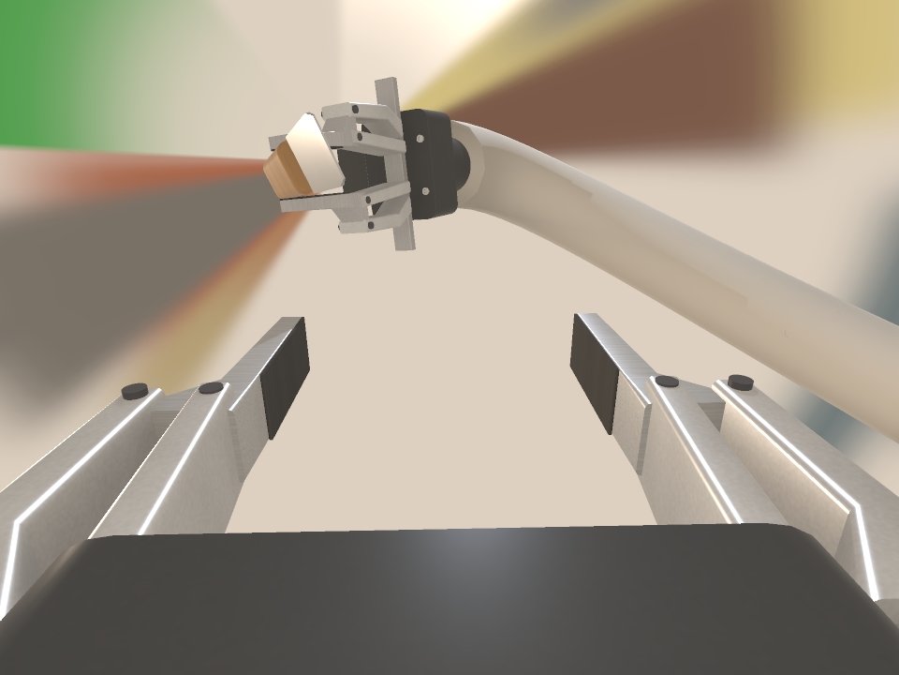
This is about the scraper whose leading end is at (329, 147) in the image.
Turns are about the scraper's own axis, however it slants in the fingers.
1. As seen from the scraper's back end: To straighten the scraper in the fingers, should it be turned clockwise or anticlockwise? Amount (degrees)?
anticlockwise, 18.5 degrees

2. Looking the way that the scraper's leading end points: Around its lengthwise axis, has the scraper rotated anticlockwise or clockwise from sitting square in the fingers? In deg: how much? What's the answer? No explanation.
clockwise, 18.5 degrees

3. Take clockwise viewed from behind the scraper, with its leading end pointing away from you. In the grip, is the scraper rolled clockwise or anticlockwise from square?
clockwise
